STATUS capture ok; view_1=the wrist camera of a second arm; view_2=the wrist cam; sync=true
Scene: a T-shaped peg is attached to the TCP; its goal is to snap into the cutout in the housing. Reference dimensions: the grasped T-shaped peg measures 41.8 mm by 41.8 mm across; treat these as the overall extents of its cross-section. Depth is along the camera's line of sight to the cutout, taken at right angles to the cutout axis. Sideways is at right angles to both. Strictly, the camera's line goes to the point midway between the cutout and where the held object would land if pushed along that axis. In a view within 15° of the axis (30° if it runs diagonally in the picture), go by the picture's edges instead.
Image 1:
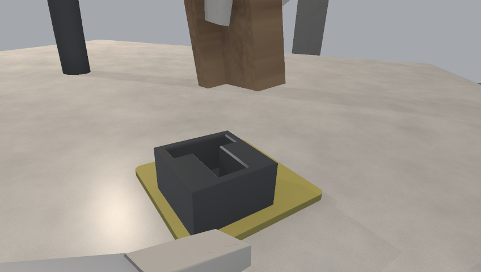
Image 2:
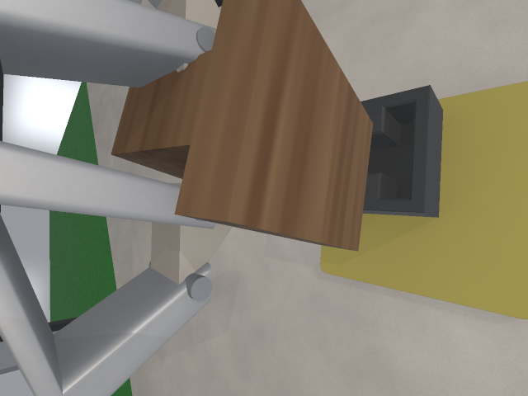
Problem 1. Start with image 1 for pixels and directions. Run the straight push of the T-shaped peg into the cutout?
Not yet. Swing the T-shaped peg's tail end 9° right, pivoting on its leading end. Shift the T-shaped peg 19 mm left and 10 mm closer to the camera. Then guide it straight in.
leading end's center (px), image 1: [248, 82]
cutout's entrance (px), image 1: [213, 154]
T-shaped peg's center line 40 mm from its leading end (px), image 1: [240, 4]
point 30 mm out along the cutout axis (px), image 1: [213, 106]
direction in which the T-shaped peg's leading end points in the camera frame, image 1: [0.11, 0.91, 0.40]
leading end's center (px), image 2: [306, 184]
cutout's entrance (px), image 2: [362, 153]
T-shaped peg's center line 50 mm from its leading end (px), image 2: [201, 122]
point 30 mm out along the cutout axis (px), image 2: [332, 135]
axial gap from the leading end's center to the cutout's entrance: 42 mm
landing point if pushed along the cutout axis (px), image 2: [355, 197]
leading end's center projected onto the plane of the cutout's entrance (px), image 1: [244, 148]
